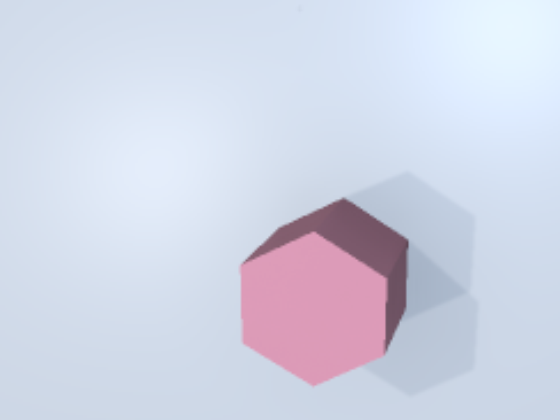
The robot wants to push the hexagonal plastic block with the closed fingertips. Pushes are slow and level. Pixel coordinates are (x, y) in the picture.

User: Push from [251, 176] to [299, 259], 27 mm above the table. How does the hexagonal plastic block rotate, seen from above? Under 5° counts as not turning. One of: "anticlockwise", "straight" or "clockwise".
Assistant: straight
